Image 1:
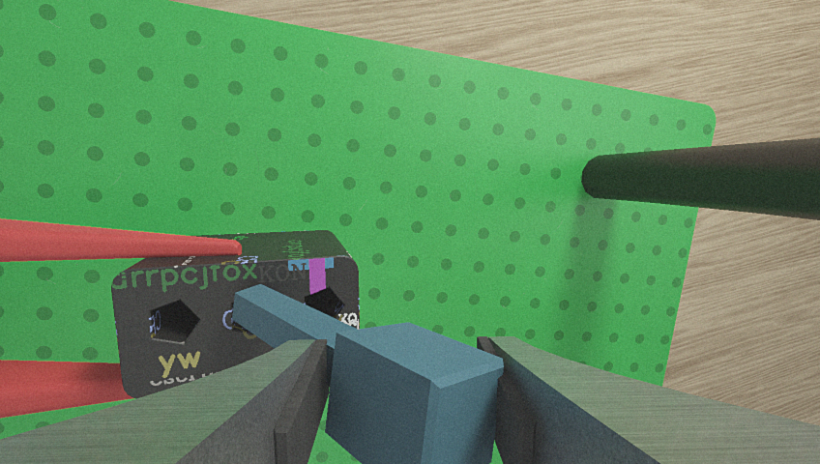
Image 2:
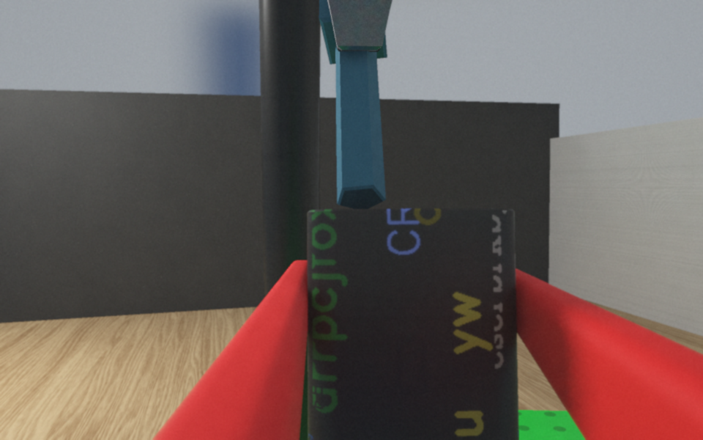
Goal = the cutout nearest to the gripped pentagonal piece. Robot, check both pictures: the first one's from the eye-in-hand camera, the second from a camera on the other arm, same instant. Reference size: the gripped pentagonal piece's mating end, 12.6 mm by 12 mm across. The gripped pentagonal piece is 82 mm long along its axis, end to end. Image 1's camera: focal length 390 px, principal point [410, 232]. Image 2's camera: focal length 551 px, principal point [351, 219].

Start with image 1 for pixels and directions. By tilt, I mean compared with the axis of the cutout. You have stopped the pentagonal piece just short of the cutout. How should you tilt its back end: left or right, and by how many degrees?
Left, 26°
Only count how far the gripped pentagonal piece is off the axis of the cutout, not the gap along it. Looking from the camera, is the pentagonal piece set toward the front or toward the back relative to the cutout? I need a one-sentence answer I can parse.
It is set toward the front.
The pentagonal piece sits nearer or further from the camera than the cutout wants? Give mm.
Nearer, 4.9 mm.
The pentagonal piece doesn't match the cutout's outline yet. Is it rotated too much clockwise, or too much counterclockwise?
It's rotated too much clockwise.
